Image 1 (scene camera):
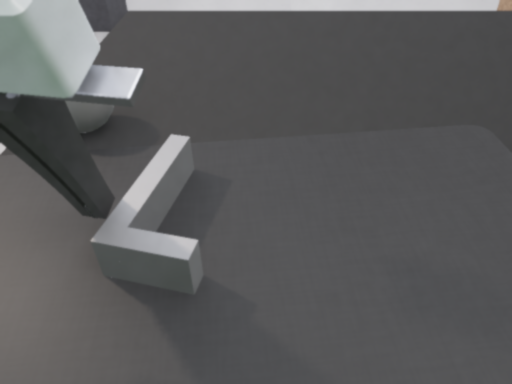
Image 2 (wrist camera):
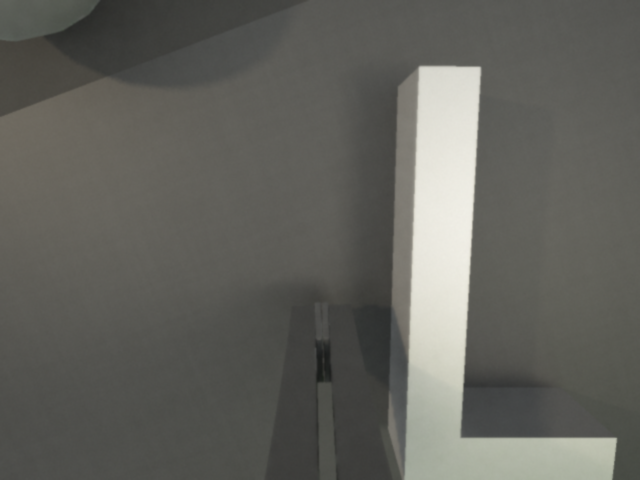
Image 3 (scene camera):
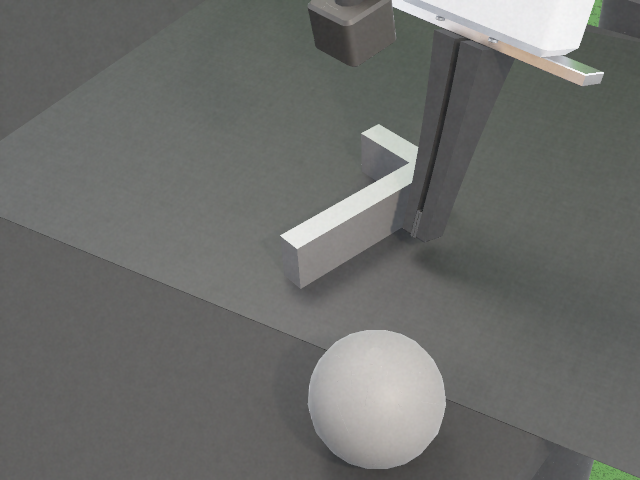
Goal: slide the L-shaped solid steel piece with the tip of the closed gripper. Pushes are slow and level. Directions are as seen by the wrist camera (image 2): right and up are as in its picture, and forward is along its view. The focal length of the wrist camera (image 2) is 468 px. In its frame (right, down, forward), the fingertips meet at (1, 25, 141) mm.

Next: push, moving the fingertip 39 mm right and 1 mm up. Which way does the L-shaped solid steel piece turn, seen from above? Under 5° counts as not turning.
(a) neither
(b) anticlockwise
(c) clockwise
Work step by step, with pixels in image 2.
The push goes from (322, 323) to (450, 321).
In image 2, it goes mostly right.
The center of mass is at (451, 323).
The push's line passes through the center of mass.
Pushing right, through the center of mass, slides it with almost no turn.
Answer: a
